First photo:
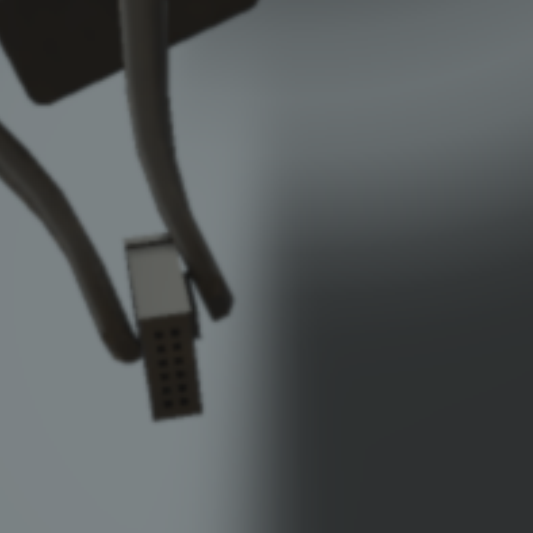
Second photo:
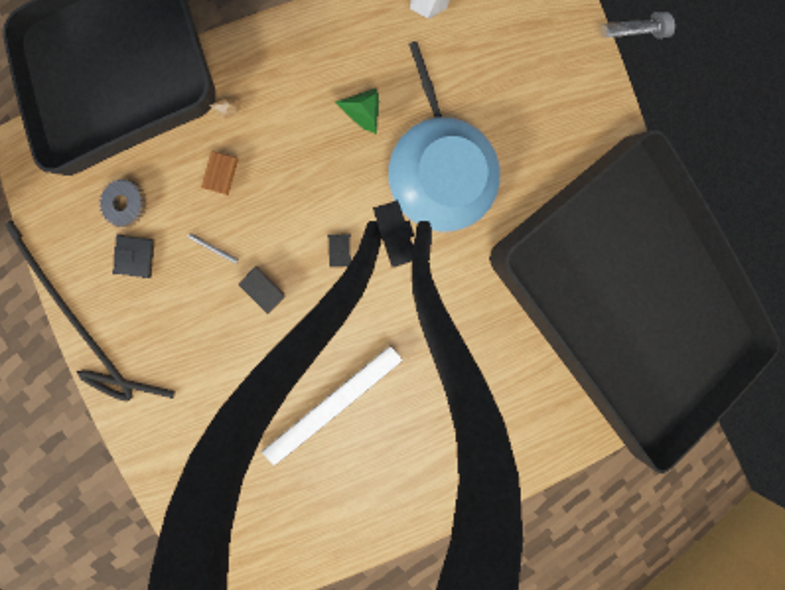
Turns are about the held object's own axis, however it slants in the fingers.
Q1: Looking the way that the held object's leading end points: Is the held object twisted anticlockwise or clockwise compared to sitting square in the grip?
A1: Anticlockwise
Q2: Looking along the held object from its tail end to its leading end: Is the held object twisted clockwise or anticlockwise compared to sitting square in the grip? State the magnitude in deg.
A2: 18° anticlockwise
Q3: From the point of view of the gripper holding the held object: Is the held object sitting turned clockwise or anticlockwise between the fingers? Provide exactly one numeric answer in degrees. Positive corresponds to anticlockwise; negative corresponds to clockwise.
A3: 18
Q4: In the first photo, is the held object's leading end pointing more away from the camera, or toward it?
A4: Toward
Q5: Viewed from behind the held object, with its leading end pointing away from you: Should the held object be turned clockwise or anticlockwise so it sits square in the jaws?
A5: Clockwise
